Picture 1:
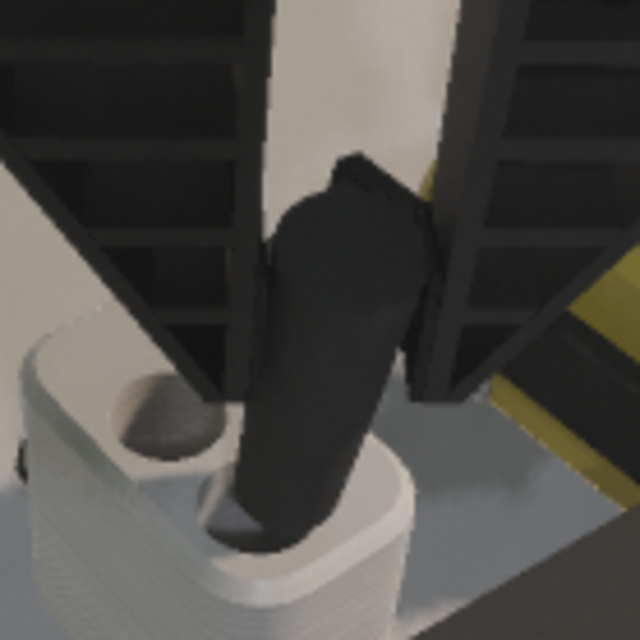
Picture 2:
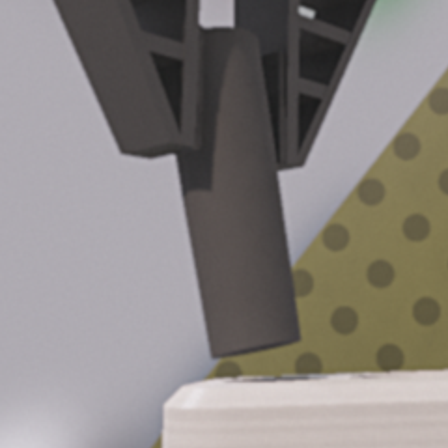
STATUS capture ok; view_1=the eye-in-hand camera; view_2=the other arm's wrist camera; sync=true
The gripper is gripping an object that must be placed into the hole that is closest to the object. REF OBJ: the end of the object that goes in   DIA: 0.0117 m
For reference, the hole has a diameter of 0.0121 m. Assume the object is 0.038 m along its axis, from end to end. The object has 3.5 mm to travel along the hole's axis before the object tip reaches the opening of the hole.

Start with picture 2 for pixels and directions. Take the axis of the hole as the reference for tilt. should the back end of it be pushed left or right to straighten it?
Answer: right
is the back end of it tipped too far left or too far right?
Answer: left
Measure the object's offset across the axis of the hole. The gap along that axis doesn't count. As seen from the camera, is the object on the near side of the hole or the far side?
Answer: near
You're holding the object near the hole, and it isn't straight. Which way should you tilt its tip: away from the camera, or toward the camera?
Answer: away
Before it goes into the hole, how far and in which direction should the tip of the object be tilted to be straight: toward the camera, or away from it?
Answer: 4.3° away from the camera
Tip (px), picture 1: x=287, y=486
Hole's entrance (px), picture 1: x=257, y=505
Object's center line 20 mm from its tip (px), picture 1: x=318, y=372
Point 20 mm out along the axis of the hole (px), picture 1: x=268, y=366
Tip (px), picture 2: x=256, y=349
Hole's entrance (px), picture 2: x=276, y=379
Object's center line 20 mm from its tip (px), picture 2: x=229, y=181
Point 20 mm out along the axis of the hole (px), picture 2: x=275, y=206
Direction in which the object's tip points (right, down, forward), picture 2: [0.20, 0.94, -0.27]
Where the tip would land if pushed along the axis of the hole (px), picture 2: x=256, y=381
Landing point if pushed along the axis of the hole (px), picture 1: x=285, y=508
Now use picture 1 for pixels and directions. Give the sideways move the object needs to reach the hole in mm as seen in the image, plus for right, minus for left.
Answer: -2.7 mm
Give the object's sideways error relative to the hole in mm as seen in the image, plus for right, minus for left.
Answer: +2.7 mm
